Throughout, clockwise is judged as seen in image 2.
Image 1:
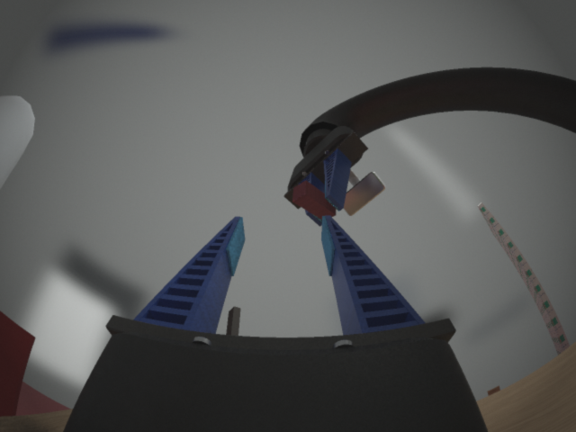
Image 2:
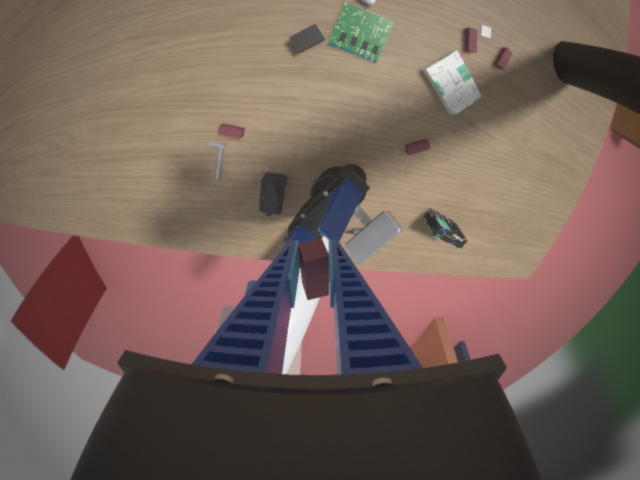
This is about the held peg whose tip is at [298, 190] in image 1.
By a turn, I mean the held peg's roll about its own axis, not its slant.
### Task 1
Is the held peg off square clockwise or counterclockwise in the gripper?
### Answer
counterclockwise
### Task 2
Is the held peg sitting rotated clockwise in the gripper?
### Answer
no
